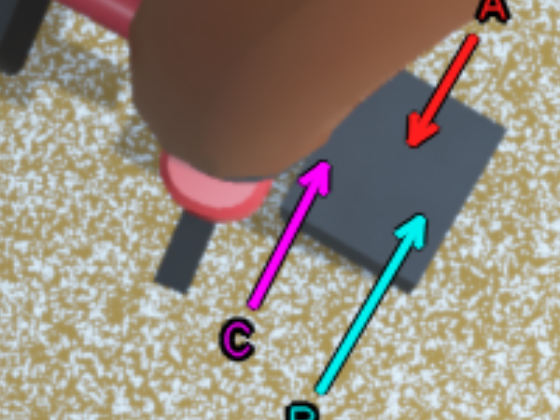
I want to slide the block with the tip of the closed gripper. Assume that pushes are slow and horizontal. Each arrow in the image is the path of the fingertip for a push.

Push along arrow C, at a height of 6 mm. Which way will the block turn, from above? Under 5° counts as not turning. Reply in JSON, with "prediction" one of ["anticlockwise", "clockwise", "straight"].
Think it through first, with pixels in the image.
The push goes from [253, 304] to [323, 166].
In the image, it goes mostly up.
The center of mass is at [390, 176]. Projected to the push's height, it's at [388, 183].
The push's line passes left of the center of mass.
Pushing up, left of the center of mass, turns it clockwise.
Answer: {"prediction": "clockwise"}
